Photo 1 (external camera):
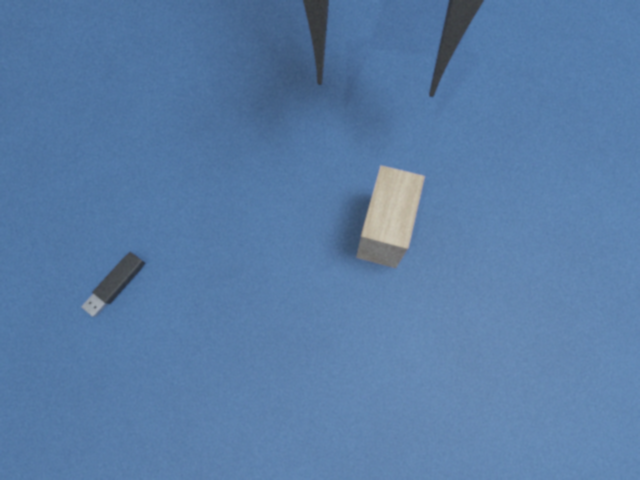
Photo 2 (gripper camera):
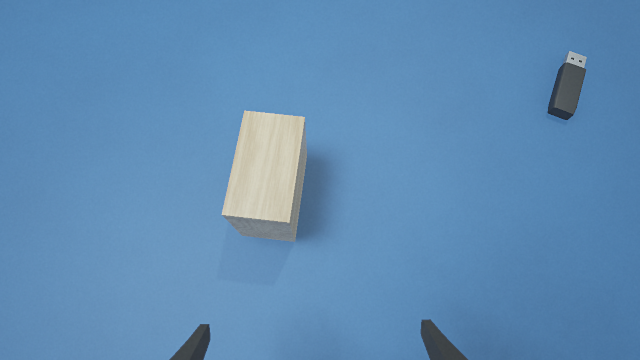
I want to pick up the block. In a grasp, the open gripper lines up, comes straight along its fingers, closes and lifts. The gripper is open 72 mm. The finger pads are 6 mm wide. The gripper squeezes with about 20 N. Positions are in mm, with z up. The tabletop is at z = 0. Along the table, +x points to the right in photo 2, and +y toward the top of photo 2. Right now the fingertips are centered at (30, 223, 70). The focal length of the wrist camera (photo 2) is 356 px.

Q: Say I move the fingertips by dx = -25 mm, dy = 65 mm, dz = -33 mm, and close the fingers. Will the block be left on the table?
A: No

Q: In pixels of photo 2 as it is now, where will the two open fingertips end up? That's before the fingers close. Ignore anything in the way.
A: (191, 183) and (338, 181)

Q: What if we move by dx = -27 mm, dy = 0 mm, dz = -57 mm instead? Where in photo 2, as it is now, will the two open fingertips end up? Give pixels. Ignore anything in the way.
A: (187, 325) and (334, 322)

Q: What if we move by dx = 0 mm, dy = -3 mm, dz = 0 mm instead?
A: (209, 338) and (421, 334)

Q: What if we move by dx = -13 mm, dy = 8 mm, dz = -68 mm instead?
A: (223, 308) and (359, 305)

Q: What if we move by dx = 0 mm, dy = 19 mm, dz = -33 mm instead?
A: (235, 279) and (396, 276)

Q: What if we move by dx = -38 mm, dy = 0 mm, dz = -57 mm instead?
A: (164, 325) and (312, 322)

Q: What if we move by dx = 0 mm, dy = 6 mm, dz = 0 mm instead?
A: (212, 311) and (419, 306)
